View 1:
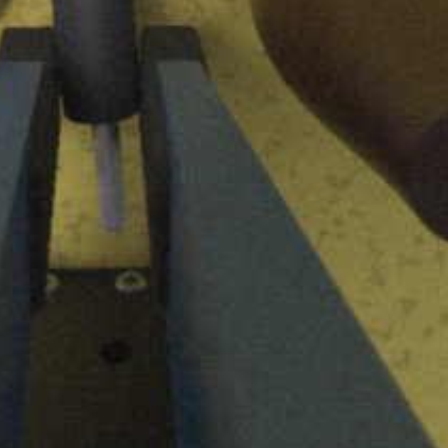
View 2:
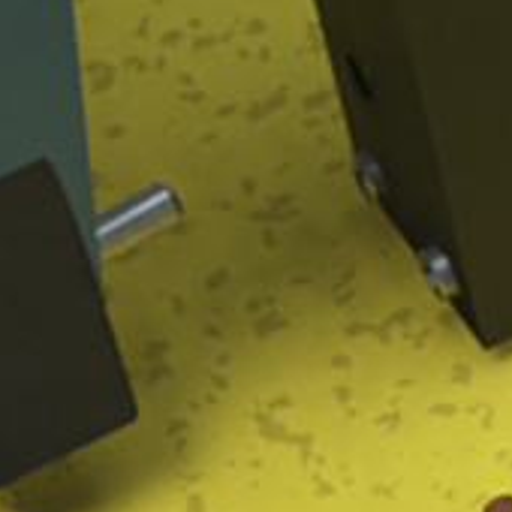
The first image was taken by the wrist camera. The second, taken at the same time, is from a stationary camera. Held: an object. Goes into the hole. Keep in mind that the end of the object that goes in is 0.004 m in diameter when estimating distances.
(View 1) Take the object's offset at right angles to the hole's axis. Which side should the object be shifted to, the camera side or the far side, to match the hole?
The camera side, 3.3 mm.

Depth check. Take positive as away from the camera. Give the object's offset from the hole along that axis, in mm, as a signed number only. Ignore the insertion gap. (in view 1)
+3.3

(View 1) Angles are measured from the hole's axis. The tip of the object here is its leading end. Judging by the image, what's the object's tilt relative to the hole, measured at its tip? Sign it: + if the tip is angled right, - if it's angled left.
5°

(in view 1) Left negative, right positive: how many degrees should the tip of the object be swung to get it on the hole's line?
-5°

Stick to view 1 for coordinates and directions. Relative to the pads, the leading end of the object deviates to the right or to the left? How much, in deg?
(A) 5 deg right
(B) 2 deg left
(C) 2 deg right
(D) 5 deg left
A
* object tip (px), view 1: x=113, y=226
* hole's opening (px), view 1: x=115, y=352
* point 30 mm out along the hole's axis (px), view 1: x=116, y=161
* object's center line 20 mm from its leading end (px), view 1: x=101, y=94
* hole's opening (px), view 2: x=359, y=77
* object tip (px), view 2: x=174, y=197
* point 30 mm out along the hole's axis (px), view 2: x=35, y=231
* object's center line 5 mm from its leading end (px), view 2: x=122, y=227
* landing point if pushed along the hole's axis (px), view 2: x=367, y=105
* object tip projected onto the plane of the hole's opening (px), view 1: x=113, y=337
